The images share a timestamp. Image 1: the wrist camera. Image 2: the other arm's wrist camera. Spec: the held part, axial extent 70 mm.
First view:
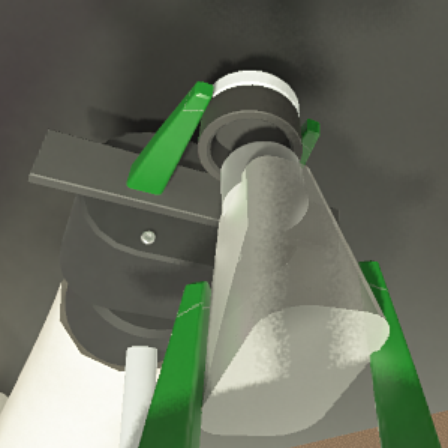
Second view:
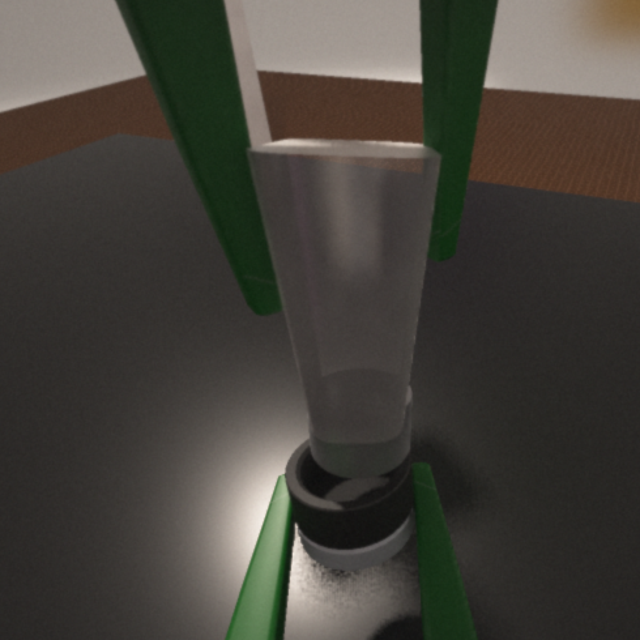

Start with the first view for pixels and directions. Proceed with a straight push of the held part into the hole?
No. Swing the held part's rear end 6 degrees left and 2 degrees farther from the camera, pivoting on its tip. Shift the held part 3.2 mm left and 2.7 mm closer to the camera. Then push it straight in.
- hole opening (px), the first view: (250, 152)
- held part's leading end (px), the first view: (261, 171)
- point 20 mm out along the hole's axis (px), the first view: (249, 197)
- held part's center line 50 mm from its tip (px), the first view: (280, 302)
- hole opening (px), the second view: (348, 461)
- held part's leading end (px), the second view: (361, 447)
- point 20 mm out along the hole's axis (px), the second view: (339, 399)
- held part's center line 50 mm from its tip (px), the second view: (355, 251)
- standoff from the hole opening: 5.7 mm
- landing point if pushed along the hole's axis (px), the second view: (363, 464)
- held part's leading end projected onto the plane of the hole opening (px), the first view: (261, 159)

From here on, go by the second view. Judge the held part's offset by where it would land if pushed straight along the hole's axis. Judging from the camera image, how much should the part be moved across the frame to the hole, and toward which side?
3.7 mm toward the left

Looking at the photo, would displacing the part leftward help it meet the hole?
Yes

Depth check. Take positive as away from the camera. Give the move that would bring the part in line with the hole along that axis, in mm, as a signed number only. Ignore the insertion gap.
+1.9
